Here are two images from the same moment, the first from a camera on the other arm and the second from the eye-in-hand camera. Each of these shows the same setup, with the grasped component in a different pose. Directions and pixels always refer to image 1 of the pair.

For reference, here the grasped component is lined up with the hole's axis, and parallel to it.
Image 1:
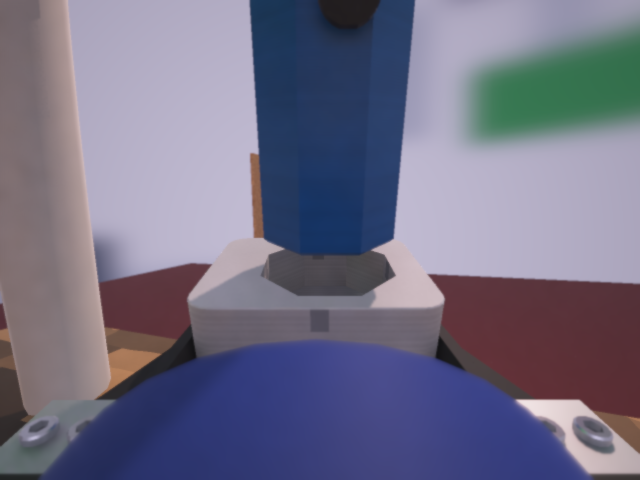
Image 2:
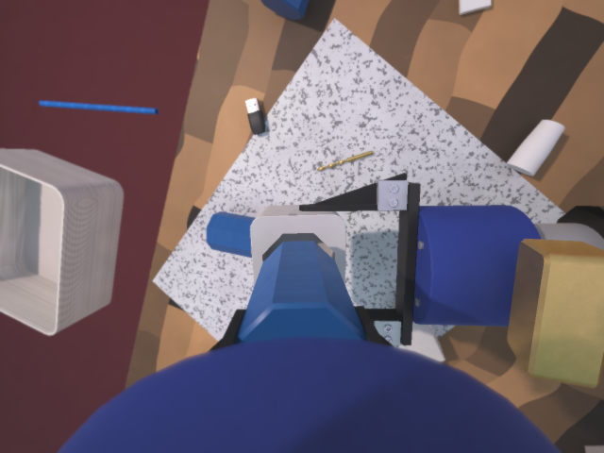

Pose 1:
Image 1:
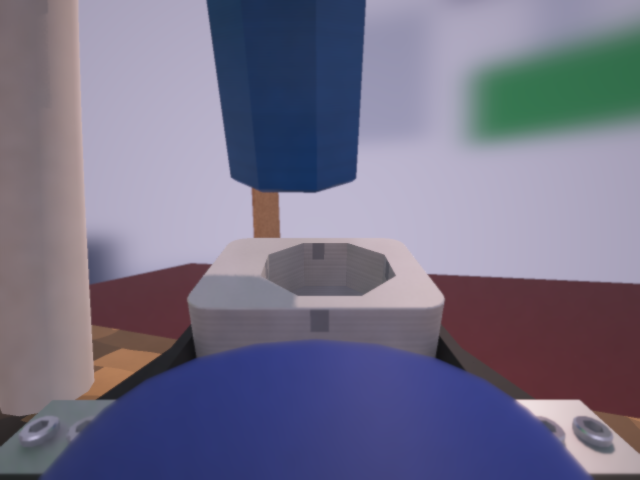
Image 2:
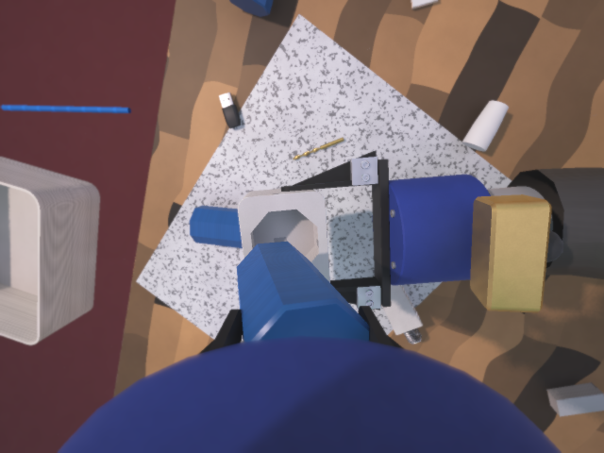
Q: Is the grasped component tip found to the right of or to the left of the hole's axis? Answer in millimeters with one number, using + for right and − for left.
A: -10
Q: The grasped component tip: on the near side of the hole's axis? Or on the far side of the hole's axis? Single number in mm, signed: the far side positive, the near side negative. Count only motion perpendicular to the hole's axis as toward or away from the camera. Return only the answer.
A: +9
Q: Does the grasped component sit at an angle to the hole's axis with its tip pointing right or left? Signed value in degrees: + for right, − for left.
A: +1
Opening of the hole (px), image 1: (327,264)
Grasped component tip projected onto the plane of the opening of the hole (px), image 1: (297,254)
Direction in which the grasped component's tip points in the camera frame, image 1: [0.01, 0.89, 0.46]
